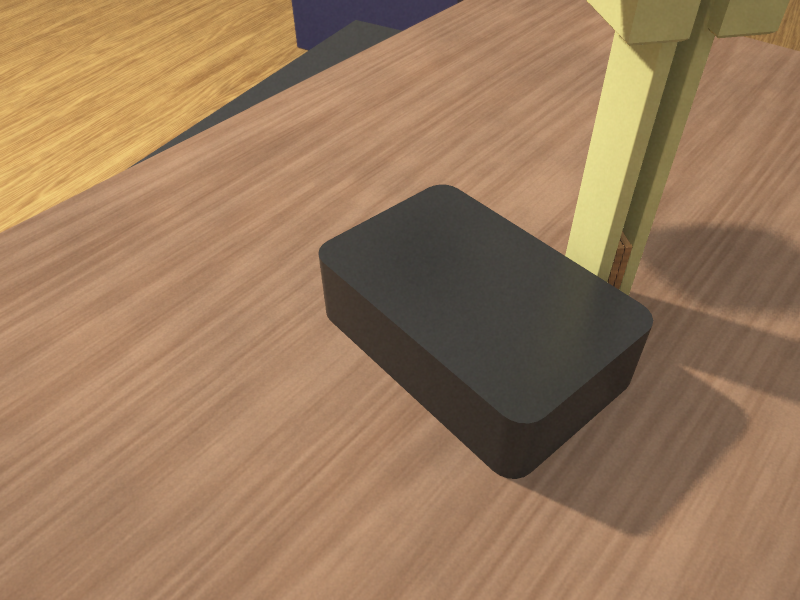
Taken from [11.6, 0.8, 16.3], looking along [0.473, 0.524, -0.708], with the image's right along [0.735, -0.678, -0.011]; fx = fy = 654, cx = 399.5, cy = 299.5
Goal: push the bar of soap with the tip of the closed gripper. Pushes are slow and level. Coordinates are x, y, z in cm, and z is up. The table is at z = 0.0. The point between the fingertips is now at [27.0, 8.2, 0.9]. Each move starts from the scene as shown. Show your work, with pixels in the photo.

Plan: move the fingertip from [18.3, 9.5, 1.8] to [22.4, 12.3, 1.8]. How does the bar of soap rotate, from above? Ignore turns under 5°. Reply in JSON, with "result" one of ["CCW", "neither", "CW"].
Center of mass: [473, 312]
Path: [371, 388] to [410, 269]
Looking along the push, its line passes 2.3 cm left of the center of mass.
Pushing on the left turns it clockwise.
Answer: {"result": "CW"}

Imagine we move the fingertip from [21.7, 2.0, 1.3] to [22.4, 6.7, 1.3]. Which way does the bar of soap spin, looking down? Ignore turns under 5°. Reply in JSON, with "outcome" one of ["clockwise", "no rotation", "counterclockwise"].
Center of mass: [473, 312]
Path: [677, 505] to [543, 379]
The line of the push goes through the center of mass.
That leaves almost no lever to turn it.
Answer: {"outcome": "no rotation"}

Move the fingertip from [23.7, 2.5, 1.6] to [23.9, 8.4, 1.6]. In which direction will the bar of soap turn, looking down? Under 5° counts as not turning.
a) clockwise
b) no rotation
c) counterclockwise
Center of mass: [473, 312]
Path: [704, 438] to [532, 315]
Looking along the push, its line passes 1.1 cm right of the center of mass.
Pushing on the right turns it counterclockwise.
Answer: c

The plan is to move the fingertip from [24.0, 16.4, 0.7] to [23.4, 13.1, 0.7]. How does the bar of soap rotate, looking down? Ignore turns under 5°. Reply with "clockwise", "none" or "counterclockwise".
Center of mass: [473, 312]
Path: [367, 217] to [414, 268]
Looking along the push, its line passes 0.1 cm right of the center of mass.
That leaves almost no lever to turn it.
Answer: none

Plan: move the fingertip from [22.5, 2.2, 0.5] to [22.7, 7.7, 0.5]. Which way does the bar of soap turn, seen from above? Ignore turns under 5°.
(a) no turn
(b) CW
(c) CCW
Center of mass: [473, 312]
Path: [676, 495] to [518, 370]
Looking along the push, its line passes 0.1 cm left of the center of mass.
That leaves almost no lever to turn it.
Answer: a
